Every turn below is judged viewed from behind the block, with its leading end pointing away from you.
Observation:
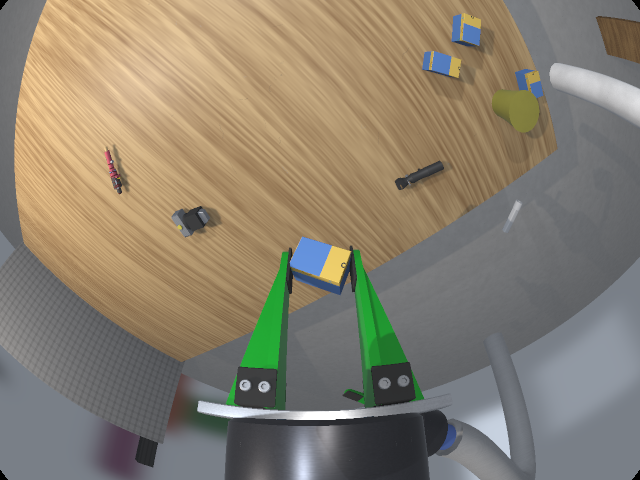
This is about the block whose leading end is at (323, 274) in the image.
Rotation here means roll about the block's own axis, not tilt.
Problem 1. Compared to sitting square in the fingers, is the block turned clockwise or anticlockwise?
Clockwise
